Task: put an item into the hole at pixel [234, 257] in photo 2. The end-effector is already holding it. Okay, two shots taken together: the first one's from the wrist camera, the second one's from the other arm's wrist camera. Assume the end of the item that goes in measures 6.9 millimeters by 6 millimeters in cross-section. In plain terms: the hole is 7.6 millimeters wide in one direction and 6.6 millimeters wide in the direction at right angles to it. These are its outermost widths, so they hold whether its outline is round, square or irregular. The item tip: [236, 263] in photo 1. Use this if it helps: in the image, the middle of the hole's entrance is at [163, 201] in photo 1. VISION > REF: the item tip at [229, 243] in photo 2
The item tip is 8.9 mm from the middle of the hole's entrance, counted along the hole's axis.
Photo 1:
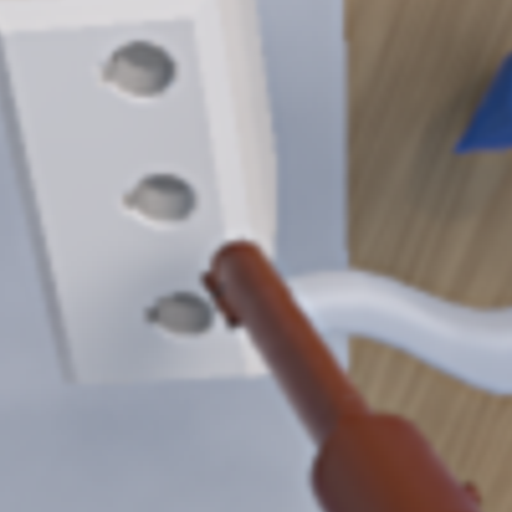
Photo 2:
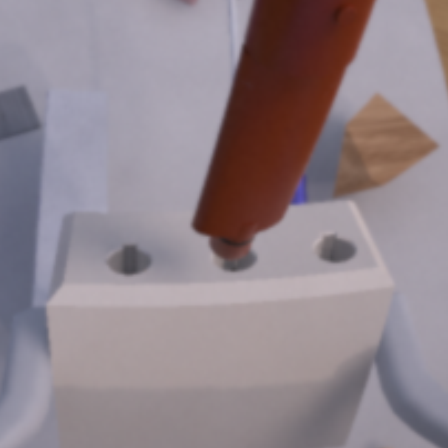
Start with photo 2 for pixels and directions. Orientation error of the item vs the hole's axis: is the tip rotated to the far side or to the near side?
Far side

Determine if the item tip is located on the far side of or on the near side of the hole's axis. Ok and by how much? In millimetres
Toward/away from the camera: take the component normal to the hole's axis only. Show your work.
Photo 2: tip at [229, 243], hole at [234, 257]
Photo 1: tip at [236, 263], hole at [163, 201]
Let g be the gap along the axis, d the offset away from photo 2's camera, and s the offset to the right in photo 2
s ≈ -0.9 mm
In photo 2 it looks 1.9 mm out along the axis: 0.78 g + 0.63 d = 1.9
In photo 1 it looks 8.1 mm across the axis (right is positive): -1.0 d - 0.08 s = 8.1
Solving: g = 8.9 mm, d = -8.0 mm
Answer: 8.0 mm to the near side

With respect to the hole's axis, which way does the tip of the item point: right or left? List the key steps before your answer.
Tip at [229, 243]
30 mm back along its center line: [285, 93]
If it were straight, that would be at [240, 44]
The difference has a component of 44.0 px right
At about 8.62 px/mm, that's 44.0 / 8.62 = 5.1 mm
Its back end leans asin(5.1 / 30) = 10° that way, so its tip points left
Answer: Left

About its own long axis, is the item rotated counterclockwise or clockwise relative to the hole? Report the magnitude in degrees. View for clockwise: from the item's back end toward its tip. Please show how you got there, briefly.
Across its tip, its midline runs from [209, 246] to [248, 239]
Matched to the hole, that would run from [208, 242] to [249, 243]
So it's rolled about 13° counterclockwise
Answer: 13° counterclockwise
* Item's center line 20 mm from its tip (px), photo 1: [301, 365]
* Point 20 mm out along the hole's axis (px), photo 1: [146, 323]
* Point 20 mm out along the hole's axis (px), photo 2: [242, 148]
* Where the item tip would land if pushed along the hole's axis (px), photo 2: [225, 289]
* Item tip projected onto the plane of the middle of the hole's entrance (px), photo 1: [239, 211]

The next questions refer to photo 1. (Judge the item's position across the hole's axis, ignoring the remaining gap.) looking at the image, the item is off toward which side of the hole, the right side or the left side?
the right side
